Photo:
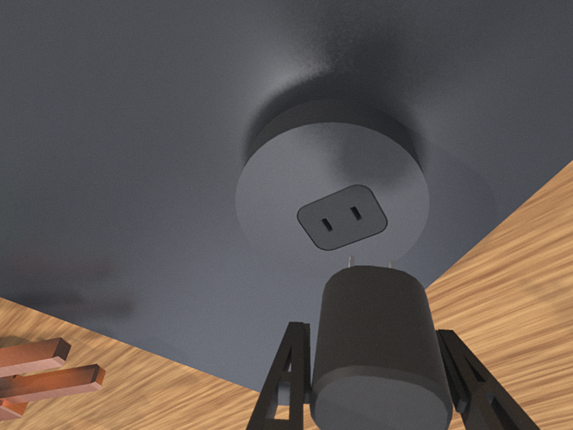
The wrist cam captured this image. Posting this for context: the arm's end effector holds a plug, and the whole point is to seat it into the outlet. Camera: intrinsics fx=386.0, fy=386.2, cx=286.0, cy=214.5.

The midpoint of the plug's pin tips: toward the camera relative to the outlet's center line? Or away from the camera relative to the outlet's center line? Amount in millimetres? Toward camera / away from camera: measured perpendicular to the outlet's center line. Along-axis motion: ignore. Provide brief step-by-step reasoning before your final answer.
Tip at [370, 265], outlet at [341, 219]
Gap along the axis ≈ 29.7 mm
Pushed straight in, it lands at [366, 211]
Its miss has a component of 7.4 px toward the camera
Scale that way ≈ 2.05 px/mm
Offset = 7.4 / 2.05 = 3.6 mm
Final answer: toward, 3.6 mm
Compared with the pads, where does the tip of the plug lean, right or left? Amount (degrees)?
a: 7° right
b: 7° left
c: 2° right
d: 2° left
a
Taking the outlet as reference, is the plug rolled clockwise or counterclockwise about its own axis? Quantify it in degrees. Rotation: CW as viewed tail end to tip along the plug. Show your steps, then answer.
Across its tip, its midline runs from [348, 262] to [393, 267]
Matched to the outlet, that would run from [351, 272] to [391, 257]
So it's rolled about 32° clockwise
Final answer: clockwise, 32°
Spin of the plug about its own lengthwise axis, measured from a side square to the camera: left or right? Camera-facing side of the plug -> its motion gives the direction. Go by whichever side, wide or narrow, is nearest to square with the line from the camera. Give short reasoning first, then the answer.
Across its tip, its midline runs from [348, 262] to [393, 267]
Square to the camera, that would run from [348, 265] to [393, 264]
So it's rolled about 10° right
Final answer: right
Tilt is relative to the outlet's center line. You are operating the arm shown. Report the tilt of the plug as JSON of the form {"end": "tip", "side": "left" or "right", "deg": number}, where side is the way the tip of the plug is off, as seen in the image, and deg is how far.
{"end": "tip", "side": "right", "deg": 2}
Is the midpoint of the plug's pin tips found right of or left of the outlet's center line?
right
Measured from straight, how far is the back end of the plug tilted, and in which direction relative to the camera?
8°, toward the camera
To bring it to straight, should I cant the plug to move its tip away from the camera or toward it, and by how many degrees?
Tip toward the camera, 8°
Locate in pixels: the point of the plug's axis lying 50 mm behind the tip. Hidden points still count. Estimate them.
[377, 403]
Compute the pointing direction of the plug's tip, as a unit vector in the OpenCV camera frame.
[0.16, -0.47, 0.87]
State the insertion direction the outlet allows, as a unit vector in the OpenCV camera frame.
[0.11, -0.60, 0.80]
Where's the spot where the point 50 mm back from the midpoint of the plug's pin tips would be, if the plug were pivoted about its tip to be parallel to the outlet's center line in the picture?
[385, 422]
